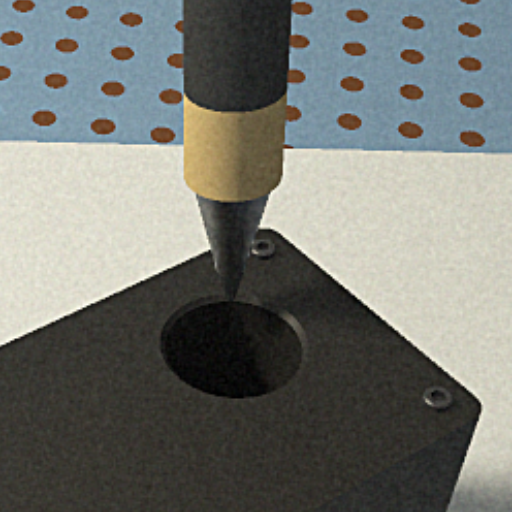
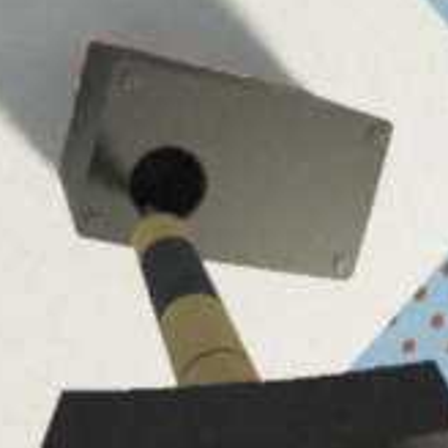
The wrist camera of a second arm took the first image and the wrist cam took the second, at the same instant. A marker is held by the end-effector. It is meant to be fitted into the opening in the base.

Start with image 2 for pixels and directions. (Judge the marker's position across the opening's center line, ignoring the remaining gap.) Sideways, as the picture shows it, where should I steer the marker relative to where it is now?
Further right
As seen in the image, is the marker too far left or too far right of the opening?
Too far left
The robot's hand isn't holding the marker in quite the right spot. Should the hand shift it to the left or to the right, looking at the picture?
It should shift it to the right.
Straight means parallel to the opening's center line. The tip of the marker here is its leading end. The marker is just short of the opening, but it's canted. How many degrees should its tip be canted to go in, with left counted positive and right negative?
+2°
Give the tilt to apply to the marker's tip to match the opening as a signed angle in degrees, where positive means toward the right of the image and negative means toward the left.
-2°
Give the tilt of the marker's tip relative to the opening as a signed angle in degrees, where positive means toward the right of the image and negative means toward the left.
+2°
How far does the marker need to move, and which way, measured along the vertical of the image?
6 mm toward the top
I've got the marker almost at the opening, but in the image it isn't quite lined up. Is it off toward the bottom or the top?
bottom
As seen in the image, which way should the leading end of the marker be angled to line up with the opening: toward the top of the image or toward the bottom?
bottom
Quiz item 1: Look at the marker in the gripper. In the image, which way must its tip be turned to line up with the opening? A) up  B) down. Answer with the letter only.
B
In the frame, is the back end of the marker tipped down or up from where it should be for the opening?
down
